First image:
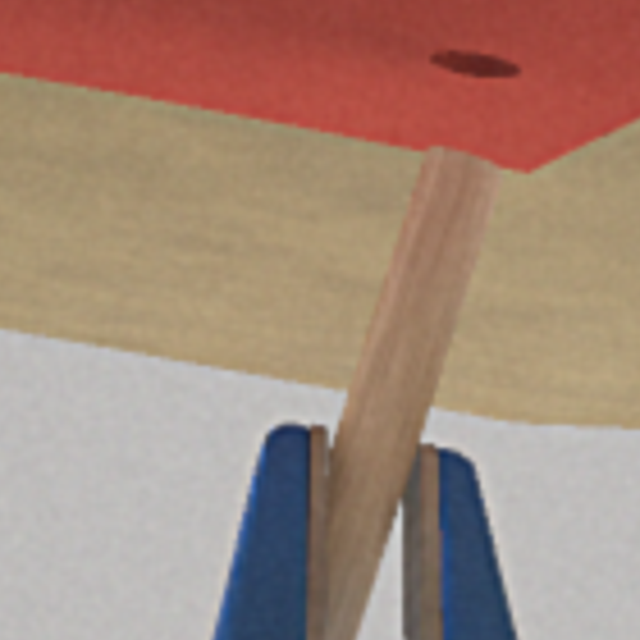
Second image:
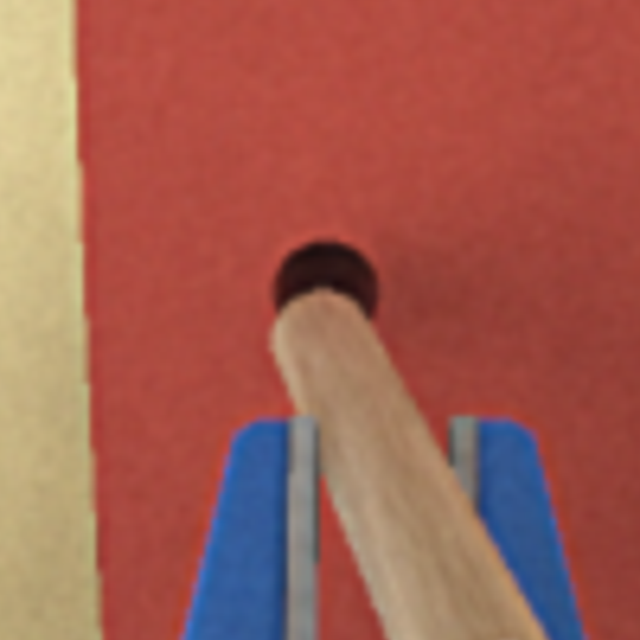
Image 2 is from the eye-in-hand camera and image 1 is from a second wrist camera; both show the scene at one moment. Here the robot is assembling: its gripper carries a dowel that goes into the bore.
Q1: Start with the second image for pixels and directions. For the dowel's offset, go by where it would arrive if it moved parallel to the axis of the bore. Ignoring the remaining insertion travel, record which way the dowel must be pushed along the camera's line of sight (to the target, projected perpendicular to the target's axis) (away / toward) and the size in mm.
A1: Toward, 1 mm

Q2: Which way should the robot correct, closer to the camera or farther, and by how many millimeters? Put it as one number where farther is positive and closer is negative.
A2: -1 mm

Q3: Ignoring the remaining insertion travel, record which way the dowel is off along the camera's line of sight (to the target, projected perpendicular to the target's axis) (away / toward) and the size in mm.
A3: Away, 1 mm

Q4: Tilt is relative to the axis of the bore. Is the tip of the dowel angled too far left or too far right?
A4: Too far left
